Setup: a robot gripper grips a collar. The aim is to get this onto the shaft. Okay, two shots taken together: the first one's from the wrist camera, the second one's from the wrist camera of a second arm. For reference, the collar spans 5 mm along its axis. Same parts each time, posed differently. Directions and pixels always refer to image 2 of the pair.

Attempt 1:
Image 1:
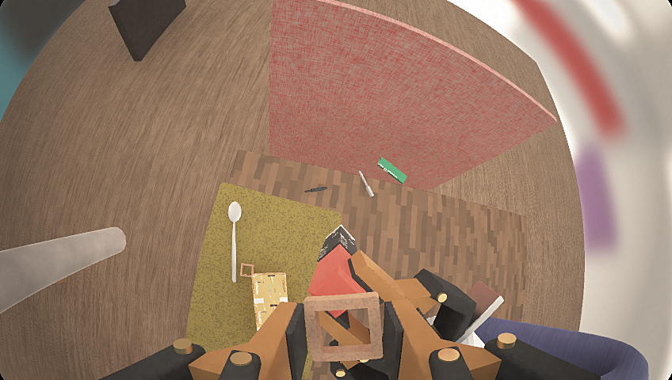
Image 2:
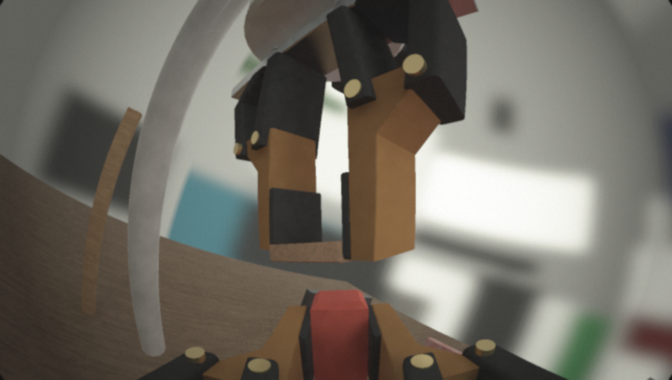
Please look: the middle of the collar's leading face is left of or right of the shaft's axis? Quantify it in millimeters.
left, 2.4 mm
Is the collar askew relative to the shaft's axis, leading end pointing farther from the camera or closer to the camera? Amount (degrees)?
closer, 5°
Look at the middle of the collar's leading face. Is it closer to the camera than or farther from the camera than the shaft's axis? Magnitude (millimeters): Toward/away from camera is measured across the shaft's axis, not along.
closer, 7.1 mm
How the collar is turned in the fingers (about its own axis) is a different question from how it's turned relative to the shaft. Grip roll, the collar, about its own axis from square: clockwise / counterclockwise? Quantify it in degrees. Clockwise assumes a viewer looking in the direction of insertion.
counterclockwise, 5°
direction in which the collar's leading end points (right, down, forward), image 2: [0.05, 0.97, -0.24]

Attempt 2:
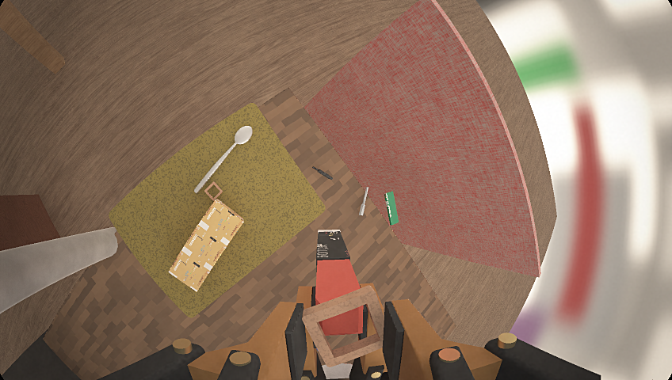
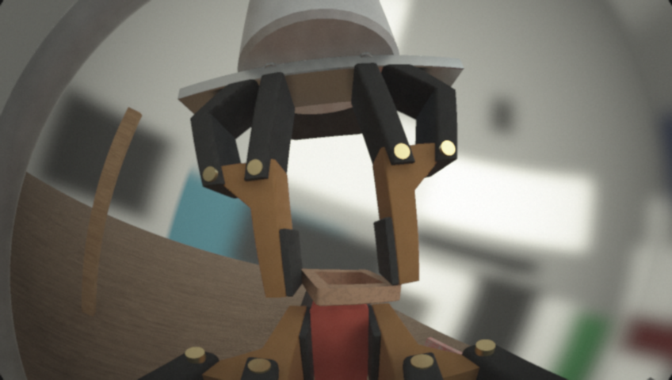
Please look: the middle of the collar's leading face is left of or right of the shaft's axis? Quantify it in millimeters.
right, 2.4 mm
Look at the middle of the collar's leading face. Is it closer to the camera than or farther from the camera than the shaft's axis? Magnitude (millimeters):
closer, 1.7 mm
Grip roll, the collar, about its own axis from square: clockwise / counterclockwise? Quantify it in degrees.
counterclockwise, 18°
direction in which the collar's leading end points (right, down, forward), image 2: [-0.07, 0.99, -0.15]

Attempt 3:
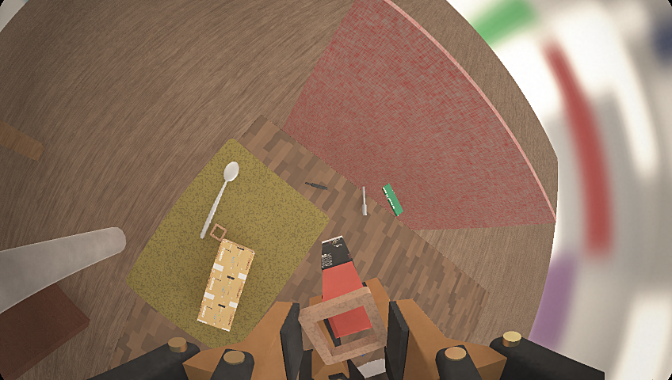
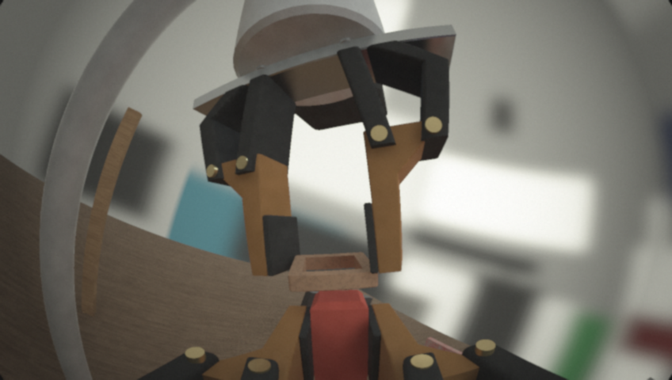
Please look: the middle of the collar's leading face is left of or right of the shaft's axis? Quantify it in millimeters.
left, 2.2 mm
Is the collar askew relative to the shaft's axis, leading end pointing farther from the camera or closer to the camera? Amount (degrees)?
farther, 6°
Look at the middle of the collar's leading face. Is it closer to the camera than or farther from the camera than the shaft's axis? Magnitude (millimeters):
farther, 1.4 mm
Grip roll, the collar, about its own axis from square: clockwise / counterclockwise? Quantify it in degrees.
counterclockwise, 20°
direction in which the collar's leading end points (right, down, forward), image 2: [0.04, 1.00, -0.04]

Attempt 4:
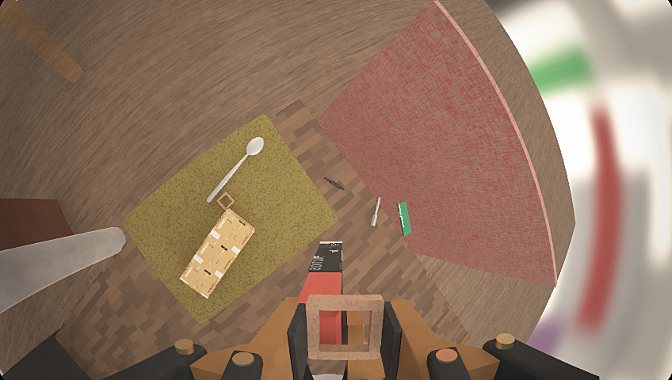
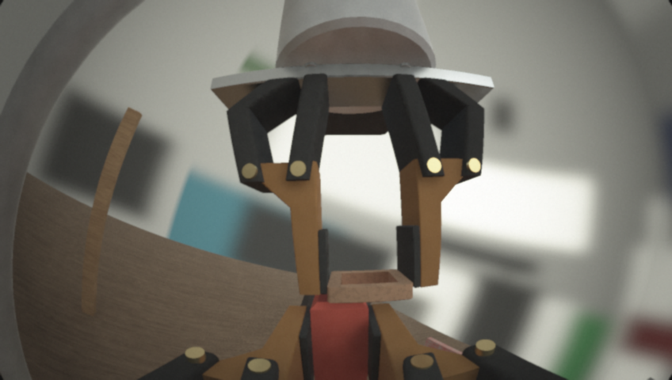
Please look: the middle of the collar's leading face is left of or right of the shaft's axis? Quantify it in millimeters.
right, 9.5 mm
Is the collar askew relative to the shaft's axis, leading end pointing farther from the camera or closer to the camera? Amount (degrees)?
0°
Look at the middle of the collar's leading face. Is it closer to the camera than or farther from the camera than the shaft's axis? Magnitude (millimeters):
farther, 3.6 mm
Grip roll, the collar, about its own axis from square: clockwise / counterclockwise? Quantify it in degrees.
clockwise, 2°
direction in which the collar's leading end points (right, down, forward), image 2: [0.02, 0.99, -0.15]

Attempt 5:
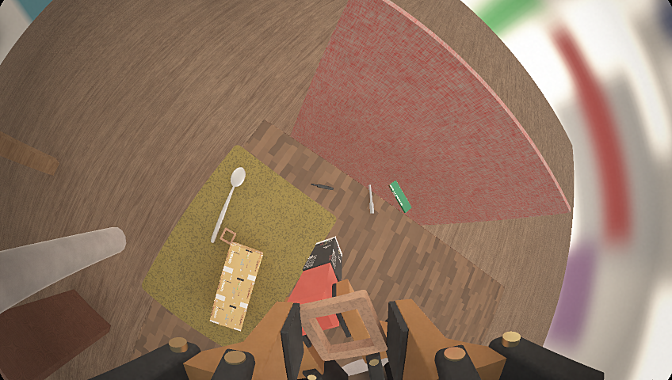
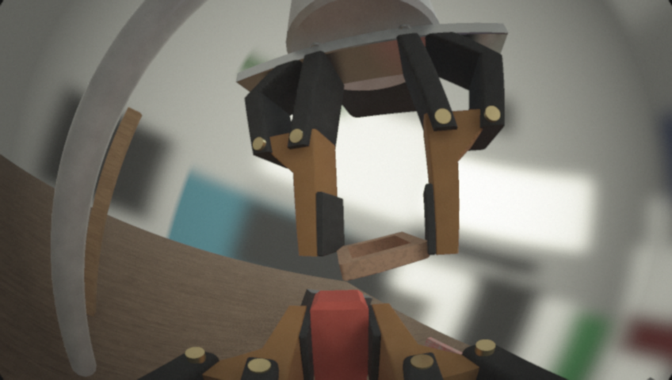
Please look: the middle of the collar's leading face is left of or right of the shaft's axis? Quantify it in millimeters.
right, 13.3 mm
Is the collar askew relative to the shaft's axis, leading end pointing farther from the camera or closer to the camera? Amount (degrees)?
farther, 6°
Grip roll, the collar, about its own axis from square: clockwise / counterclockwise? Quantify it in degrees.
counterclockwise, 21°
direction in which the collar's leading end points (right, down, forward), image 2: [0.22, 0.97, -0.05]

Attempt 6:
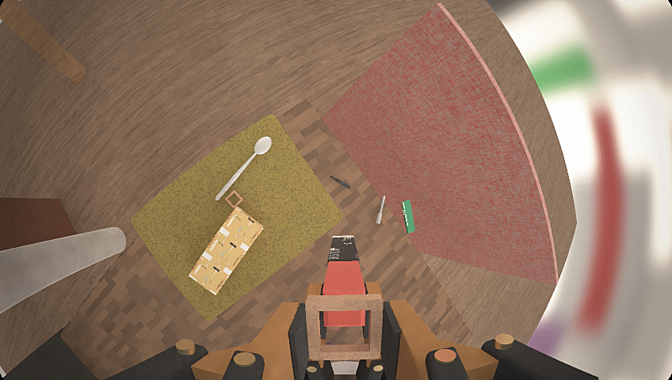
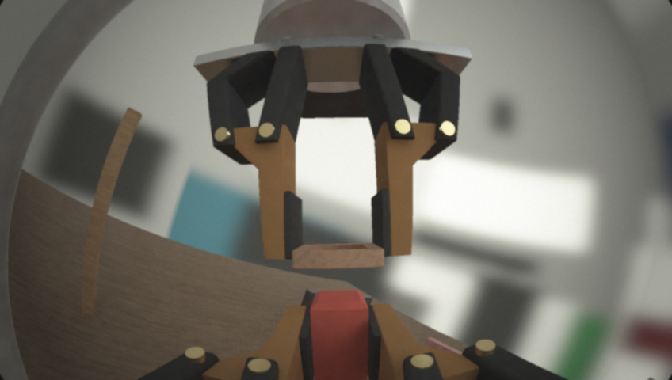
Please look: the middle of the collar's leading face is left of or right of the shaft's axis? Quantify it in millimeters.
0.0 mm
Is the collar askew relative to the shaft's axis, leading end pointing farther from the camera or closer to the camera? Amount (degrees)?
0°
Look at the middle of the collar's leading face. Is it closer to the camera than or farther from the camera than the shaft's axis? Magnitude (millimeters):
0.0 mm
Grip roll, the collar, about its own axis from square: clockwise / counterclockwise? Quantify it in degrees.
0°
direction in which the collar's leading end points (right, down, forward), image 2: [0.03, 0.99, -0.15]
